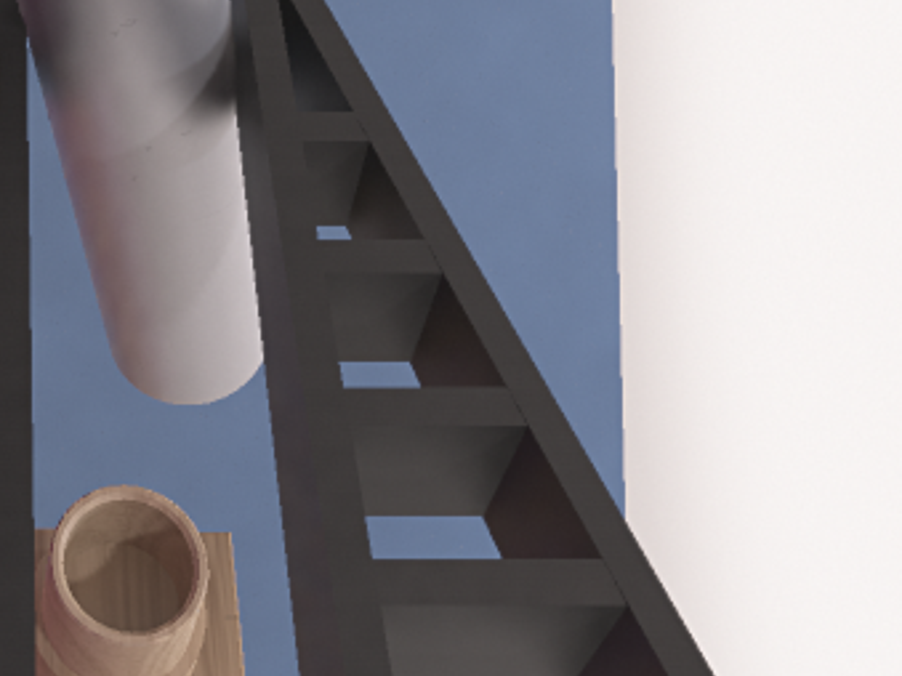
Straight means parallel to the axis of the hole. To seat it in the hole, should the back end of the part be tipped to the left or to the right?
right
